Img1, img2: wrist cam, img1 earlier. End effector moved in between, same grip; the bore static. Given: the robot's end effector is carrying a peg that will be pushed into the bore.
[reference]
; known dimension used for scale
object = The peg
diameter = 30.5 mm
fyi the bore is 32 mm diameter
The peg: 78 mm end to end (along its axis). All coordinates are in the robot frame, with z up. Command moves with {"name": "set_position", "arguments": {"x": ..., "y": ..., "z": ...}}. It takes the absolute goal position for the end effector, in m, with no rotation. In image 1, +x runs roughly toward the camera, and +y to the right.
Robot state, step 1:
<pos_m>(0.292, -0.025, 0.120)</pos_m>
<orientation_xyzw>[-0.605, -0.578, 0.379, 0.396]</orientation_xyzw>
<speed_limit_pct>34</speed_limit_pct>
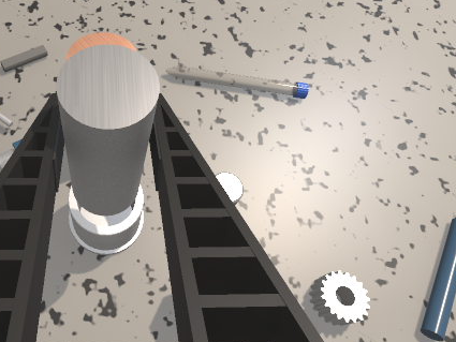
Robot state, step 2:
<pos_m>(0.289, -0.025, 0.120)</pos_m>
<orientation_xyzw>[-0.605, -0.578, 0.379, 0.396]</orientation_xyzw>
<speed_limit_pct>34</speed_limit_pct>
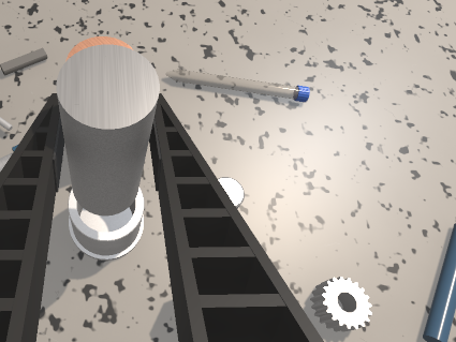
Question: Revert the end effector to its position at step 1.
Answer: {"name": "set_position", "arguments": {"x": 0.292, "y": -0.025, "z": 0.120}}
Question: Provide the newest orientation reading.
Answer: [-0.605, -0.578, 0.379, 0.396]
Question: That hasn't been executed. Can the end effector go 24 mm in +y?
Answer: {"name": "set_position", "arguments": {"x": 0.289, "y": -0.001, "z": 0.120}}
